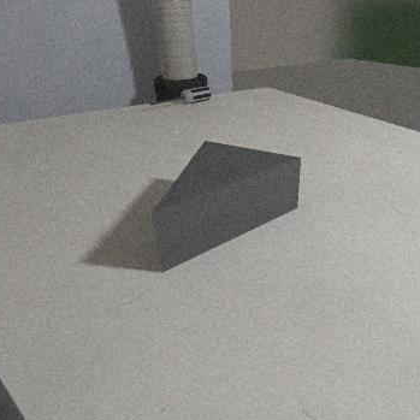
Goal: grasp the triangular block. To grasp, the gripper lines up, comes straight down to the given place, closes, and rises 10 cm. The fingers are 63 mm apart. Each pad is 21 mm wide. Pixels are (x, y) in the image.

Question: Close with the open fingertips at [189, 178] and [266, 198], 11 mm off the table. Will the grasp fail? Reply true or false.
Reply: true
